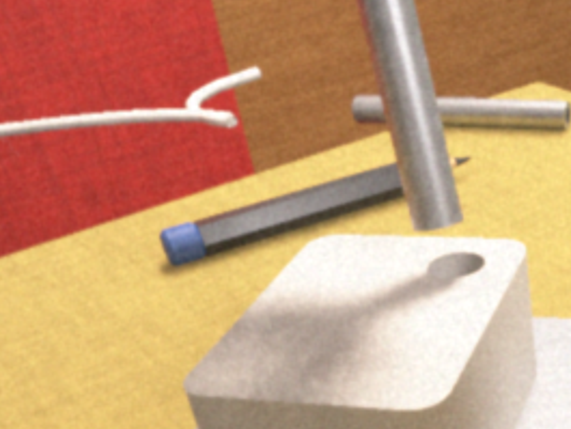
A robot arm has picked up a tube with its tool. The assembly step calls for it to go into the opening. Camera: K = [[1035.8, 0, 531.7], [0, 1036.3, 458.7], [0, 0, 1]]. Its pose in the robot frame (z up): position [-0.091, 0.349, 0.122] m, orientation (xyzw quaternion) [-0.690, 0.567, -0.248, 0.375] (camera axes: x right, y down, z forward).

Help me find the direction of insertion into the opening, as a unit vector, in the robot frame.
[0.00, 0.00, -1.00]
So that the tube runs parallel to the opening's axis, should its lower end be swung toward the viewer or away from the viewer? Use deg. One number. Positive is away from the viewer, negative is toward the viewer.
14
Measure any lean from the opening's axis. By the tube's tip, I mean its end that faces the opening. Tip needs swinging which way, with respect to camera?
Away from the camera.
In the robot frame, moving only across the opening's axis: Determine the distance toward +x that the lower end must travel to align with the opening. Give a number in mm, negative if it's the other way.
2.4
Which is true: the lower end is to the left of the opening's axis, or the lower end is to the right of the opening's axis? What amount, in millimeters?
2.2 mm left
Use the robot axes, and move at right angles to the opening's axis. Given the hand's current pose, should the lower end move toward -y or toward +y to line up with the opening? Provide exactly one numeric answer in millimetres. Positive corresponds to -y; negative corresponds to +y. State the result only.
1.5
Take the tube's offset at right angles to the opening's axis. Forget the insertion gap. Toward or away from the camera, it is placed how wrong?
Too much toward the camera
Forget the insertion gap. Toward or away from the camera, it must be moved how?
Away from the camera
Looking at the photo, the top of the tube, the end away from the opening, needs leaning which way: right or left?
right
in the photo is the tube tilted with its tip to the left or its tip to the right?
right
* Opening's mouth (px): (456, 264)
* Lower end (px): (438, 224)
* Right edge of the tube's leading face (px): (463, 219)
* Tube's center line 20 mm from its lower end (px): (412, 113)
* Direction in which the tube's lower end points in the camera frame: [0.20, 0.90, 0.39]
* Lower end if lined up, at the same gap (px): (450, 219)
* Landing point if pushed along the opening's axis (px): (445, 270)
